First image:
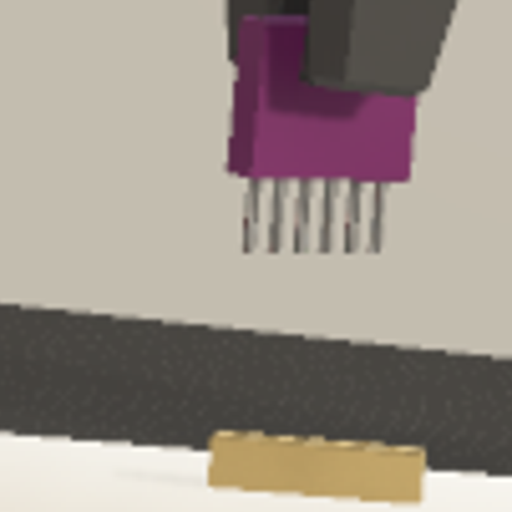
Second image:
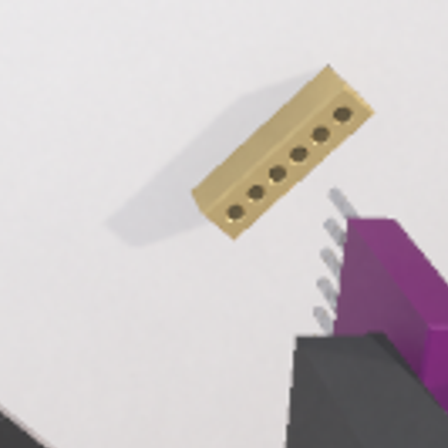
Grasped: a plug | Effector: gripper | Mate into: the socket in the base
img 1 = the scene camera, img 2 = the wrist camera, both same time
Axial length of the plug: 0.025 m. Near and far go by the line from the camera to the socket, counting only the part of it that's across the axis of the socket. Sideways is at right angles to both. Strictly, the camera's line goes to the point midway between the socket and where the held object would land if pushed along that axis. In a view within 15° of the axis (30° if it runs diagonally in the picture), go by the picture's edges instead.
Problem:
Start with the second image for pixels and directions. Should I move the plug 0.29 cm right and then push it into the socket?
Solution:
No. Roll the plug 41 degrees clockwise, as seen from its tail end. Then make that move, and push it straight in.
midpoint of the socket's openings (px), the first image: (319, 441)
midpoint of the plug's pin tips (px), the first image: (311, 253)
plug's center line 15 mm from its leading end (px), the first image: (324, 115)
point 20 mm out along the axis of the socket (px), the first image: (335, 257)
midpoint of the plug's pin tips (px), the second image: (324, 268)
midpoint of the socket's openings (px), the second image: (288, 165)
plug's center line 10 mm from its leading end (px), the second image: (364, 327)
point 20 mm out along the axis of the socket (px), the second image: (350, 256)
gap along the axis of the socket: 2.02 cm
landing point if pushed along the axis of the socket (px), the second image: (265, 174)
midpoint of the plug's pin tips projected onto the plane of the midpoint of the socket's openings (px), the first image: (295, 438)

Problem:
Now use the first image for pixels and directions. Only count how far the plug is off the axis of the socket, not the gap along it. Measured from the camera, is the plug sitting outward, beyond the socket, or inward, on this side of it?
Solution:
Outward

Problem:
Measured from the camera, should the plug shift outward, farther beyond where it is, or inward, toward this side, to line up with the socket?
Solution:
Inward
